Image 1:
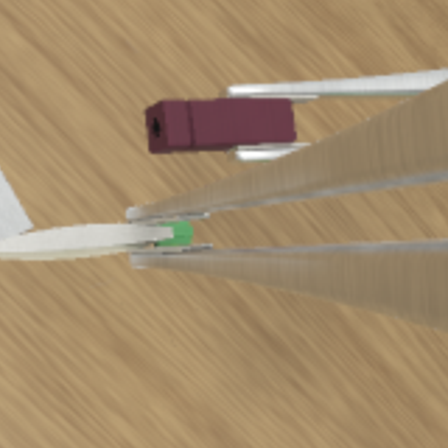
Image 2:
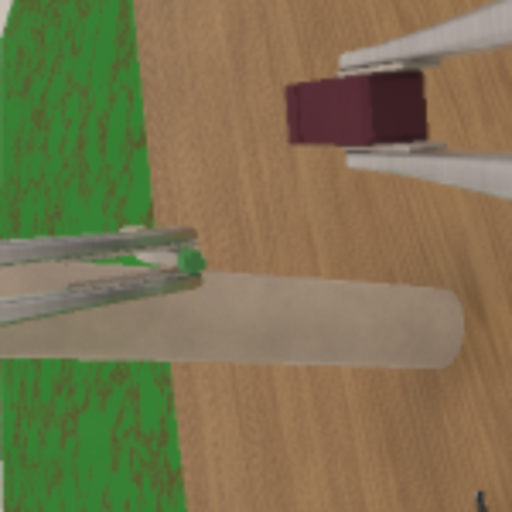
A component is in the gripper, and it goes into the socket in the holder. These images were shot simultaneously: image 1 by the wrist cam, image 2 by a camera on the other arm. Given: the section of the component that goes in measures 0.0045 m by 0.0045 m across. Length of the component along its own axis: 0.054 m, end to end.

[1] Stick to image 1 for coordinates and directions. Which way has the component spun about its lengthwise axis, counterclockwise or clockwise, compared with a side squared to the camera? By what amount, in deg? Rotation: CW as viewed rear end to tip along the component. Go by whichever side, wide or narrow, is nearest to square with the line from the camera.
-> Unclear from this view: somewhere between 11 degrees clockwise and 49 degrees counterclockwise. A closer look or another angle would help.

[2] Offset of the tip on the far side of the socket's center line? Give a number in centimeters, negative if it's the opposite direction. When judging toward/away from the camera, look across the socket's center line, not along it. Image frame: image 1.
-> -2.59

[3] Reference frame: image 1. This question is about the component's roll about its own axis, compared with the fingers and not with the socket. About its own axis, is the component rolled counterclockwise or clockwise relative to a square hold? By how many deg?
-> Hard to tell from this view: probably between 4 degrees counterclockwise and 39 degrees counterclockwise. A closer look or another angle would help.

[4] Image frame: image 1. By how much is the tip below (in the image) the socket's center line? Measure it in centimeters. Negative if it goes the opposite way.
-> 2.33

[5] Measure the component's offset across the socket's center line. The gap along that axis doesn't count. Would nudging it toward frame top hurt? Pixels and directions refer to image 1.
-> No

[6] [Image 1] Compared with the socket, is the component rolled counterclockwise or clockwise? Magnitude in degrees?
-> Unclear from this view: somewhere between 17 degrees clockwise and 19 degrees counterclockwise. A closer look or another angle would help.

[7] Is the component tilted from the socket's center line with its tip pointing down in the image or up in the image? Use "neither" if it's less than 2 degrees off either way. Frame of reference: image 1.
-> neither
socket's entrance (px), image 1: (156, 127)
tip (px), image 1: (188, 232)
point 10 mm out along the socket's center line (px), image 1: (116, 129)
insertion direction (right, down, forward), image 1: [0.96, -0.09, 0.27]
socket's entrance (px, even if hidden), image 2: (315, 113)
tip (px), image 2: (195, 263)
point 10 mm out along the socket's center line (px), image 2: (297, 114)
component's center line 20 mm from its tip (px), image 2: (169, 252)
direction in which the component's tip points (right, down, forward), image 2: [0.30, 0.00, -0.95]
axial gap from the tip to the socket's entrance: 0.60 cm
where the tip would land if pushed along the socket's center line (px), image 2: (203, 267)
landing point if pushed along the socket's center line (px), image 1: (214, 230)
